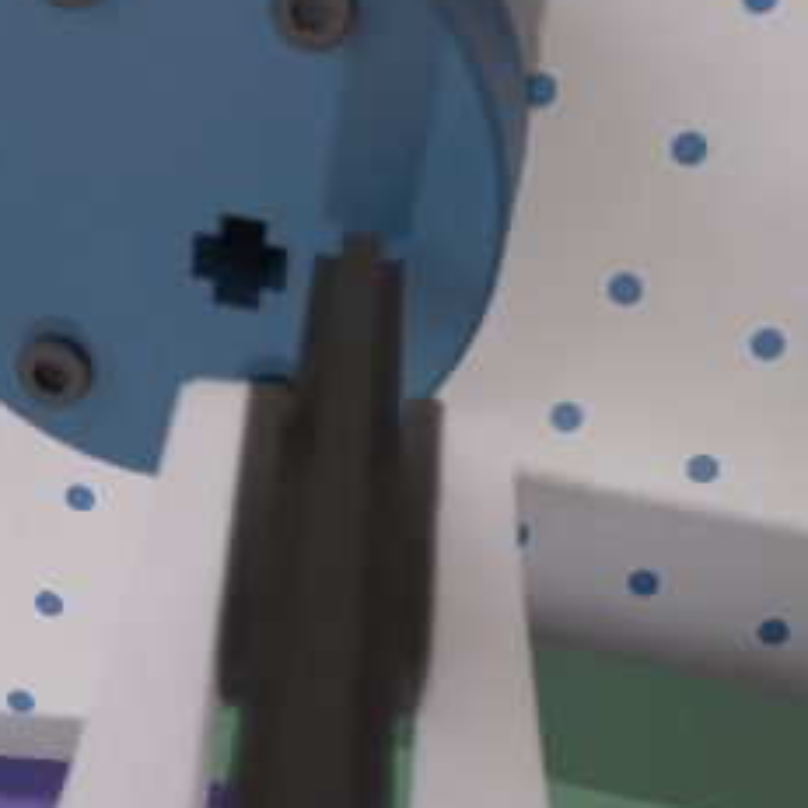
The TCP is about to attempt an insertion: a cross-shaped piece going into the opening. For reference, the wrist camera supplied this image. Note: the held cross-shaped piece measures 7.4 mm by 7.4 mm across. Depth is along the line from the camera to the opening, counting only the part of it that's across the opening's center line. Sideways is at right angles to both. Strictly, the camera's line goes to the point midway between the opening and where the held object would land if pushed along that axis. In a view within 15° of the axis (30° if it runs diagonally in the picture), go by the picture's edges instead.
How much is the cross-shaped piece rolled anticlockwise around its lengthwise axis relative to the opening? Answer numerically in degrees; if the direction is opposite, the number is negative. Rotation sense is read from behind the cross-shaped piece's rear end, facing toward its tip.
+2
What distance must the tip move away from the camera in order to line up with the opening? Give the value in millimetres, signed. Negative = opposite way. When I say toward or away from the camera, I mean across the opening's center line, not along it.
+6.0
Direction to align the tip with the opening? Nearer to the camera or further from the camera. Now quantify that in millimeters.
6.0 mm further
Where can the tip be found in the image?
(357, 274)
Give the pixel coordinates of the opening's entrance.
(239, 262)
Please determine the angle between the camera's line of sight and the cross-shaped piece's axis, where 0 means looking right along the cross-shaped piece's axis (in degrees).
21
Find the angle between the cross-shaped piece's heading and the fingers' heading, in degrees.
33
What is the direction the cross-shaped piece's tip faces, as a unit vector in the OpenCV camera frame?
[-0.01, -0.45, 0.89]
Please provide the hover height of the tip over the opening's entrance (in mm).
3.6
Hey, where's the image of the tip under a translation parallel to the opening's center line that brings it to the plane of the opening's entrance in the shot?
(364, 259)
